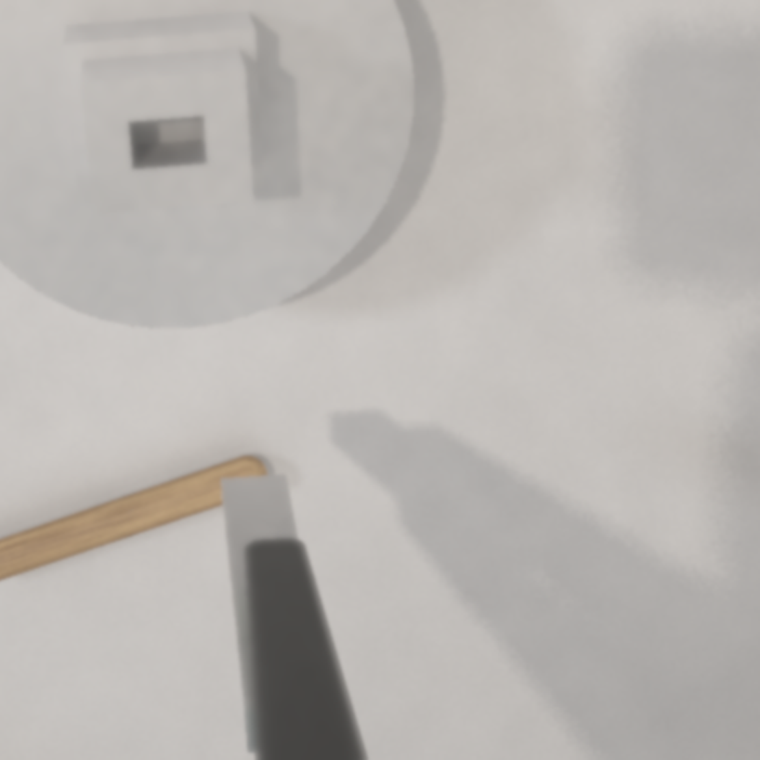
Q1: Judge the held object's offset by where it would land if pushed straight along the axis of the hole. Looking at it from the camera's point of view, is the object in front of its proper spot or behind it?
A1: behind
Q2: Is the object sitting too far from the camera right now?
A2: Yes
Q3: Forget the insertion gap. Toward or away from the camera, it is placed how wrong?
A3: Too far away from the camera
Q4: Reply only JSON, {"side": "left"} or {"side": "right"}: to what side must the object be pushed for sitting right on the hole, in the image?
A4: {"side": "left"}
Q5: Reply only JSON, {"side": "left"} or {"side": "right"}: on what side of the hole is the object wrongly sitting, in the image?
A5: {"side": "right"}
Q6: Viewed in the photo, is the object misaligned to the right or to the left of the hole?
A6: Right
